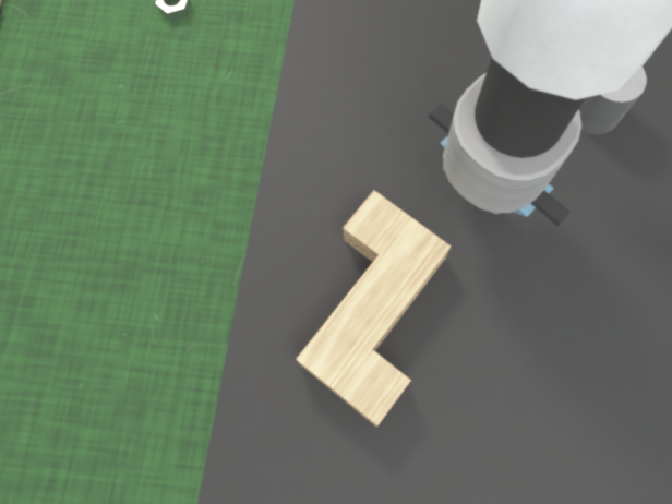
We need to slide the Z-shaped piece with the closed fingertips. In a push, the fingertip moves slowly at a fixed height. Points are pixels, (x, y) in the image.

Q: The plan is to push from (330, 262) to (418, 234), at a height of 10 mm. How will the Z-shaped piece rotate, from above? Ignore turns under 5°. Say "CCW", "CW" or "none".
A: CW
